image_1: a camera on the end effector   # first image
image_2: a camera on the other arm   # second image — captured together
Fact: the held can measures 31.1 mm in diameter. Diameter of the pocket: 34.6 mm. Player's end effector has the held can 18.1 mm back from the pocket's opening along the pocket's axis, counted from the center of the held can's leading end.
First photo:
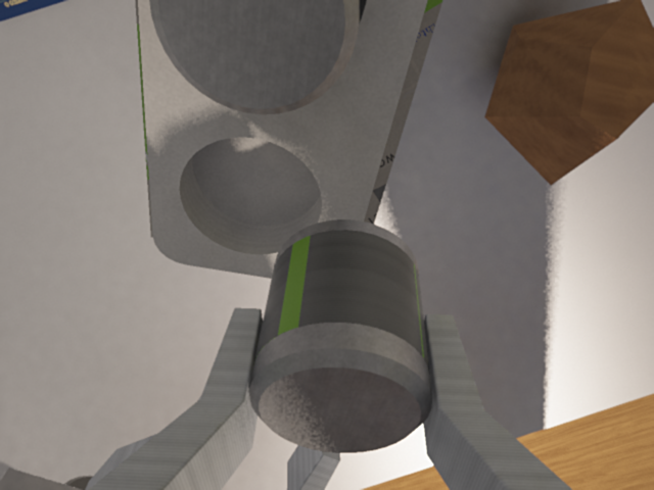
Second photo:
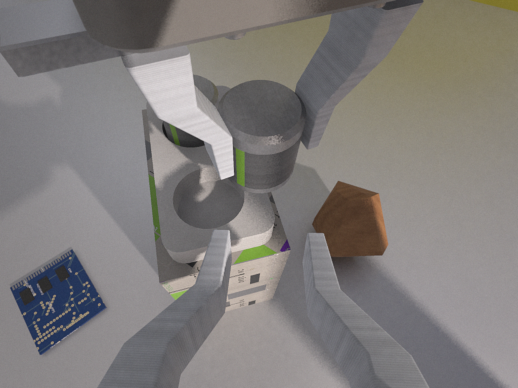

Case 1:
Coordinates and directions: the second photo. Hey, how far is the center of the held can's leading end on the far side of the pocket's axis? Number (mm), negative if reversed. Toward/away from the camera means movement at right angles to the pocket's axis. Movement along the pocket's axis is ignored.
4
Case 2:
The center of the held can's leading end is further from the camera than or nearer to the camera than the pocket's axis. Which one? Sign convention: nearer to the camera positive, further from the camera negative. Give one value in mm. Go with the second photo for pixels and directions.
-4
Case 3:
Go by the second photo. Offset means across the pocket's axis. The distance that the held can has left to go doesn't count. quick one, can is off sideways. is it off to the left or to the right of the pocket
to the right
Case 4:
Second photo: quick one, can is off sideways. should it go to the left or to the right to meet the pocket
to the left
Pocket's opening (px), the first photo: (250, 201)
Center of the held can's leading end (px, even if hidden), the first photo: (345, 269)
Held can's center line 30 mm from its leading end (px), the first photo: (340, 388)
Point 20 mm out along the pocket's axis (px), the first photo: (235, 255)
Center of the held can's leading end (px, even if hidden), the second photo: (258, 165)
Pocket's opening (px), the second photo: (209, 196)
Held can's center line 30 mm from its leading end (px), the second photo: (261, 117)
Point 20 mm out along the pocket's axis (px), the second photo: (204, 172)
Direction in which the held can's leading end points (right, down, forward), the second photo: [-0.04, 0.50, 0.87]
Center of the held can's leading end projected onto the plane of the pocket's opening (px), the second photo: (256, 187)
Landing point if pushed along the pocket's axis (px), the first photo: (347, 219)
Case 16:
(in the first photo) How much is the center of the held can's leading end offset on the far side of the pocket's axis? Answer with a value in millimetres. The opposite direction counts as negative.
1
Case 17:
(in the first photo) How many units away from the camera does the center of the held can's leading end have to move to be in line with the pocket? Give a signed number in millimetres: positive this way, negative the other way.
-1
